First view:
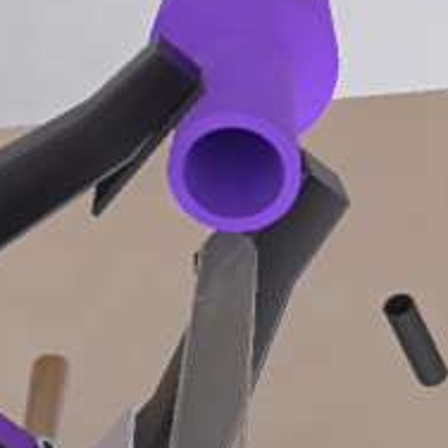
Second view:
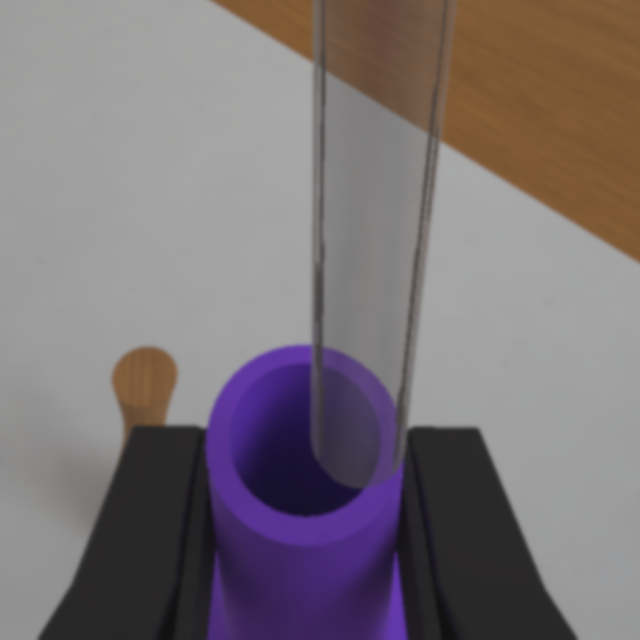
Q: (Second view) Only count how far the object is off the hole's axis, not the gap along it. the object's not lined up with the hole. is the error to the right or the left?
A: to the right
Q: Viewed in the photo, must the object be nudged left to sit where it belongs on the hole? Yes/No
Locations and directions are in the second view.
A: Yes
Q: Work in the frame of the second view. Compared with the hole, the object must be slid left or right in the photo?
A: Left
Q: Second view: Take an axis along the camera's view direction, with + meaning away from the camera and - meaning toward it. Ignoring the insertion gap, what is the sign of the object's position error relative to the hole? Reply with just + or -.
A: -
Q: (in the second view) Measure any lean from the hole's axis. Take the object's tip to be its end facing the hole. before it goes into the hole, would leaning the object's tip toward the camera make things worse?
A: no
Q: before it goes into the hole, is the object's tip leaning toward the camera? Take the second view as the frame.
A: no
